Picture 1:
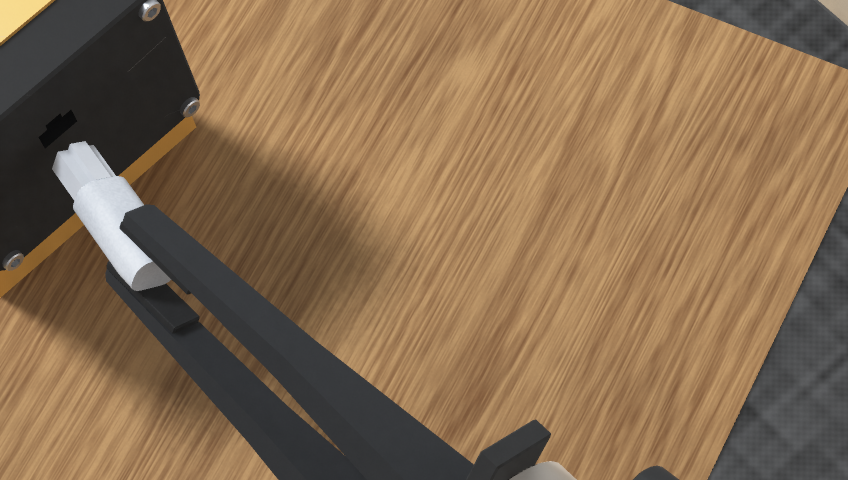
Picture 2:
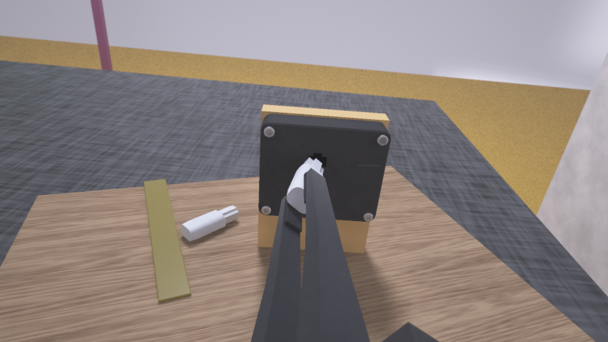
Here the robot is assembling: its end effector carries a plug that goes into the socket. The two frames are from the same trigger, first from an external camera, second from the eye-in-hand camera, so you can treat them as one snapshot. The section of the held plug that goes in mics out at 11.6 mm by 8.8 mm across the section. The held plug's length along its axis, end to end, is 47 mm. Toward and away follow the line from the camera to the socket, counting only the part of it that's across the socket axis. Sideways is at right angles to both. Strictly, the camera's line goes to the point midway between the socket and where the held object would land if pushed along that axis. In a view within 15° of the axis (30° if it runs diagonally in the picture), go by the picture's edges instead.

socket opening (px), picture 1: (58, 129)
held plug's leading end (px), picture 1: (72, 156)
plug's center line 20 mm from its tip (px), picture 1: (107, 205)
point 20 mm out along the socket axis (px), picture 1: (103, 173)
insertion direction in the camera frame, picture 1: [-0.69, -0.63, 0.36]
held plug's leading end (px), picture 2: (313, 166)
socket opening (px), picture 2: (317, 161)
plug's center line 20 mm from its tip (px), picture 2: (308, 179)
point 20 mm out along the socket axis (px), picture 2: (318, 175)
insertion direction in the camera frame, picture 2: [0.00, -0.46, 0.89]
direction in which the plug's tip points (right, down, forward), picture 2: [0.15, -0.38, 0.91]
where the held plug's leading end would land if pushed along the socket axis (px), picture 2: (312, 159)
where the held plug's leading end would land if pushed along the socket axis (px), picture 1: (49, 134)

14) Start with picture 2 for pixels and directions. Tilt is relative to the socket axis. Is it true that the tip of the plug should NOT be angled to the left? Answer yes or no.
no

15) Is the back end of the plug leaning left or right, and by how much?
Left, 8°

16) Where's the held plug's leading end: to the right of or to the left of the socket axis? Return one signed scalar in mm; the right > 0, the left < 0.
-2.6

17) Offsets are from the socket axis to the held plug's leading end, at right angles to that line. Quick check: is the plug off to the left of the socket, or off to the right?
It's off to the left.

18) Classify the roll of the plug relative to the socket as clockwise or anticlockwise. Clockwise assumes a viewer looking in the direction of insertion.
clockwise

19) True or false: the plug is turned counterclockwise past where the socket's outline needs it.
False

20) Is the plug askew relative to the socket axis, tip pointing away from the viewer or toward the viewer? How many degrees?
5° away
